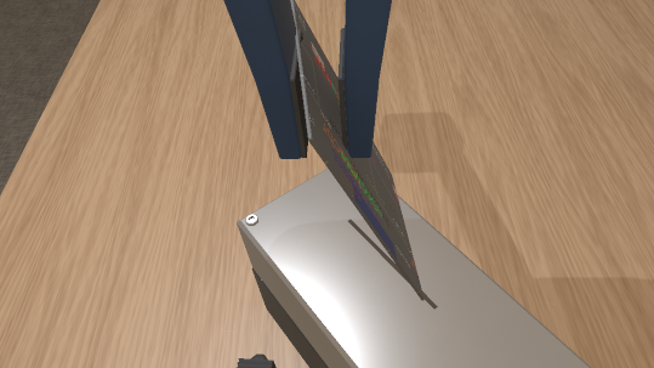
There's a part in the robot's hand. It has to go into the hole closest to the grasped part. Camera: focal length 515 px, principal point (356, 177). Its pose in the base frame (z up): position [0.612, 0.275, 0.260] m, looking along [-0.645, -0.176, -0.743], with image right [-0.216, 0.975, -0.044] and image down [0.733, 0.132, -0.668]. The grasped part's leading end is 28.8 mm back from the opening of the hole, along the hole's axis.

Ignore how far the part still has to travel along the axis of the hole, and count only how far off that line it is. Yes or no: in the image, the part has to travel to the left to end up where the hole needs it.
Yes
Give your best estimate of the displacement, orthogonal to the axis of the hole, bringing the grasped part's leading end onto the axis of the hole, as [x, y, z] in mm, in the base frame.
[-5.4, -6.8, 0.0]
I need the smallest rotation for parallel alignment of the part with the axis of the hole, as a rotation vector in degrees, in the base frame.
[-17, -9, 0]
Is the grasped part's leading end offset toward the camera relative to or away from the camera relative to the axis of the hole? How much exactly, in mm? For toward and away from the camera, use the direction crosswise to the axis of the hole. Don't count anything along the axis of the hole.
6.3 mm toward
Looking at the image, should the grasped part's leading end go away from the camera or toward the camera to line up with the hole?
away
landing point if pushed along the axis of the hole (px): (403, 274)
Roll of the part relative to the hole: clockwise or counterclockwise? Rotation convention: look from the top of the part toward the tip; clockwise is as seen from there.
clockwise
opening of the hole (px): (389, 260)
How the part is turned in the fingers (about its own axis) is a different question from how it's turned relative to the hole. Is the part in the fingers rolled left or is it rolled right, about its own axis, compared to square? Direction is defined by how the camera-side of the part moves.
right
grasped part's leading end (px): (405, 232)
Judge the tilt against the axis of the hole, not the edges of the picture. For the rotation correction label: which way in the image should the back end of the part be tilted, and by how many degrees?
Right, 18°
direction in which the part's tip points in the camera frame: [0.36, 0.56, 0.75]
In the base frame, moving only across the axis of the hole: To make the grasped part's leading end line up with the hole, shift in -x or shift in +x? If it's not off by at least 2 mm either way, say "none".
-x
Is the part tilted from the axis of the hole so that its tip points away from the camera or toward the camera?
away
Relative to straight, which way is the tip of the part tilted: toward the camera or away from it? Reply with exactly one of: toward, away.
away
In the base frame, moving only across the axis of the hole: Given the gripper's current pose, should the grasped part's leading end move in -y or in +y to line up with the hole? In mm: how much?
6.8 mm -y
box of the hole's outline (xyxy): [348, 219, 437, 308]
